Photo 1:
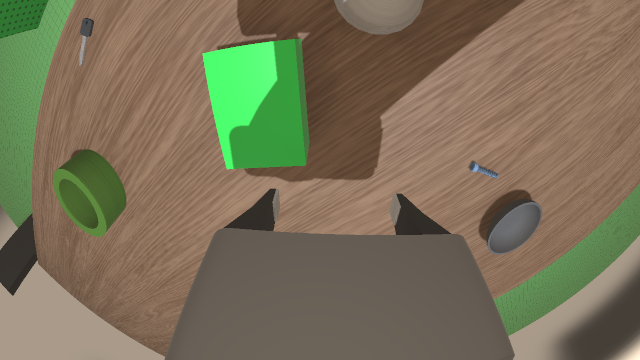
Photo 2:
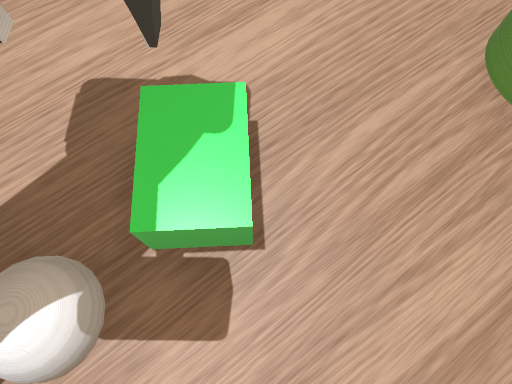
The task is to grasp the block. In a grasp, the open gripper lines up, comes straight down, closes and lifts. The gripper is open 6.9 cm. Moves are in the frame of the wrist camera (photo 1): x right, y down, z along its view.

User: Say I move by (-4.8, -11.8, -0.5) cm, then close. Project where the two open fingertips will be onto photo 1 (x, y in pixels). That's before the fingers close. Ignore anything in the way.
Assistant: (217, 29) and (313, 24)

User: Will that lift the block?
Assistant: No

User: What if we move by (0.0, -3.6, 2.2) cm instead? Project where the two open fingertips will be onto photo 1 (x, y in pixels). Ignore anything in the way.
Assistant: (284, 143) and (382, 147)

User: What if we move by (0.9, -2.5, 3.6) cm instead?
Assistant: (299, 160) and (389, 164)

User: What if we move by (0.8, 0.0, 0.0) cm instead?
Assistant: (293, 197) and (403, 201)

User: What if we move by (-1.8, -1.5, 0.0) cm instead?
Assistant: (250, 172) and (362, 177)

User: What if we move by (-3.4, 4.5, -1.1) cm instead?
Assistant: (225, 270) and (337, 279)

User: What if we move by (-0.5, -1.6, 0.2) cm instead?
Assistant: (271, 172) and (382, 176)

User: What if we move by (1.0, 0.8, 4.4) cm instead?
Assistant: (301, 204) and (388, 207)

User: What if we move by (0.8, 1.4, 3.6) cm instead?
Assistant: (298, 212) and (388, 215)
